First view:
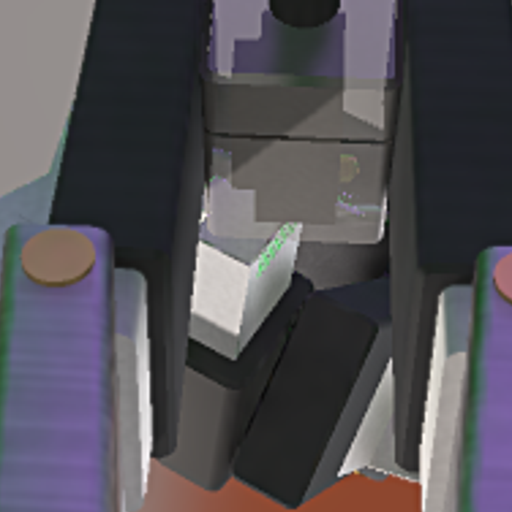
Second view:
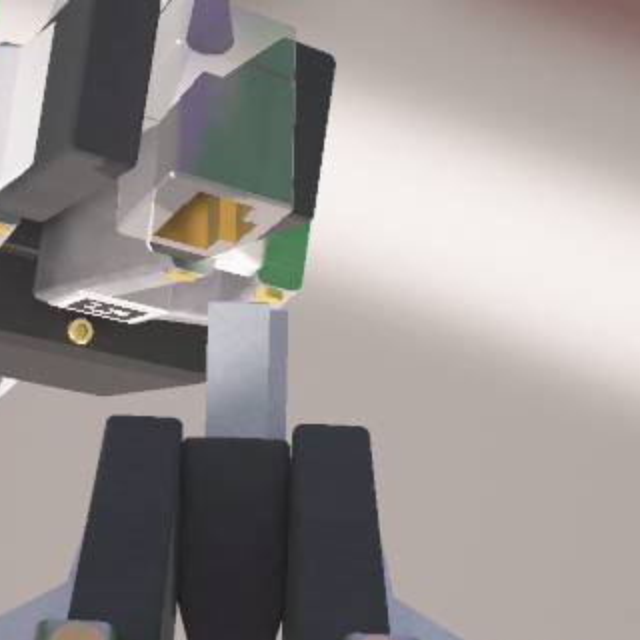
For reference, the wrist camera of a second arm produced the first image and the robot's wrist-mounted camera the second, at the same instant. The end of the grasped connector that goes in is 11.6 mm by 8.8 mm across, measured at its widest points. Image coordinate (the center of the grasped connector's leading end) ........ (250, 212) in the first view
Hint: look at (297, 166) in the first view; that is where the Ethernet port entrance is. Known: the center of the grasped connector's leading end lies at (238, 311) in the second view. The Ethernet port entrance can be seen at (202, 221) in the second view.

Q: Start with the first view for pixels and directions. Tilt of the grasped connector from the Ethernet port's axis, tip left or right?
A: Right
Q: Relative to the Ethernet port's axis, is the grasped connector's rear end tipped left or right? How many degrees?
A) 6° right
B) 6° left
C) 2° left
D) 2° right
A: B
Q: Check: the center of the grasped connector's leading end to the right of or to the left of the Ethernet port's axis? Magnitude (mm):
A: 4.2 mm left
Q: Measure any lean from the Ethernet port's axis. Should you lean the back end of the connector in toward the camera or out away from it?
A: away
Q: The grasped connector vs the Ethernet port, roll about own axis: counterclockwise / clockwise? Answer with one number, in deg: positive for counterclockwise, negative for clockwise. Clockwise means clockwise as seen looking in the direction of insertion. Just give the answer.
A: 27
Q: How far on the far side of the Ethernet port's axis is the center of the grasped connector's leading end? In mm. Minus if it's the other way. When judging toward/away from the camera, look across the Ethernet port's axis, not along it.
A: 1.4
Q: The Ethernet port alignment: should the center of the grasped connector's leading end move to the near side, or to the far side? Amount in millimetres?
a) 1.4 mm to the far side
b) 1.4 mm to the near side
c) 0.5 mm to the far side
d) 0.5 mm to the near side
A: b
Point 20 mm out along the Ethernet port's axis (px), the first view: (292, 274)
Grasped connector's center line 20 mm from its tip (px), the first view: (229, 338)
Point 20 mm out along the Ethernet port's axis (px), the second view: (195, 386)
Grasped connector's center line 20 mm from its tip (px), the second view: (234, 489)
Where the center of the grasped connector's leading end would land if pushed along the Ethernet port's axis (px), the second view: (241, 226)
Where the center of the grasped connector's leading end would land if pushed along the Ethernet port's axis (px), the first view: (250, 151)
